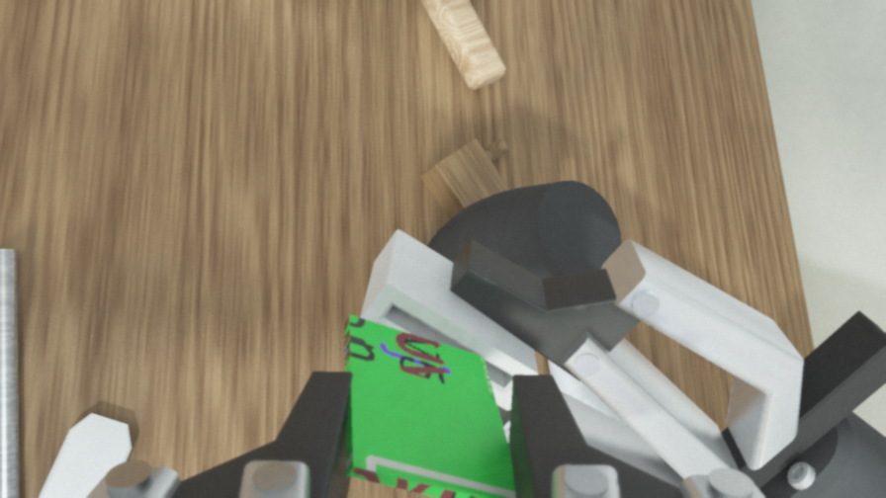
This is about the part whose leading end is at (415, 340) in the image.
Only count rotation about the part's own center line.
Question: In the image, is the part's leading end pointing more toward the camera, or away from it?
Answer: Away
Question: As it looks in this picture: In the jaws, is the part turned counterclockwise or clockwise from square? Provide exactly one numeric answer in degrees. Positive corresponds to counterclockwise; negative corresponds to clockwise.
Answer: -25
